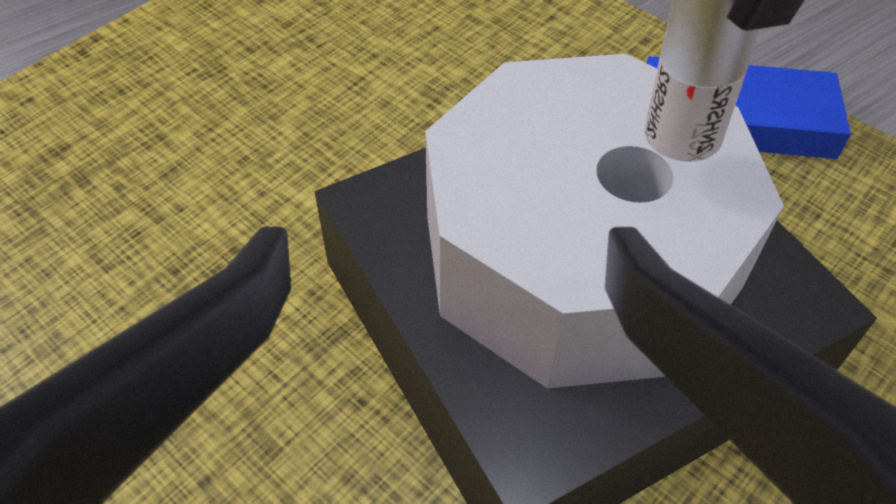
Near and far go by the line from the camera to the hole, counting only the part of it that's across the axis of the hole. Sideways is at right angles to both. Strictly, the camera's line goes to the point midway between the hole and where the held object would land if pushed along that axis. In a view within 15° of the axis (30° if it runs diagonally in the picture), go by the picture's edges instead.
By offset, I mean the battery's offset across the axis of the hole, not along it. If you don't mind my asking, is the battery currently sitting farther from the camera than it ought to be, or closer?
farther
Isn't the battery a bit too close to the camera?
No
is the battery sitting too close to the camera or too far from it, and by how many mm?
too far from the camera, 6 mm
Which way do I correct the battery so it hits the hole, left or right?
left
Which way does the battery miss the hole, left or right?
right
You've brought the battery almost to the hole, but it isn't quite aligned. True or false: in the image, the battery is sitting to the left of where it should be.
False
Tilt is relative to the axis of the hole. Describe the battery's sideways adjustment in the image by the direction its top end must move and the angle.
Right, 1.8°
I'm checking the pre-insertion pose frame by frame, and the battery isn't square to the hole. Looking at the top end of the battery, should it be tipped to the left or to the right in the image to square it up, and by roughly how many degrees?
To the right, about 1.8°
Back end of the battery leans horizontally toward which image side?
Left
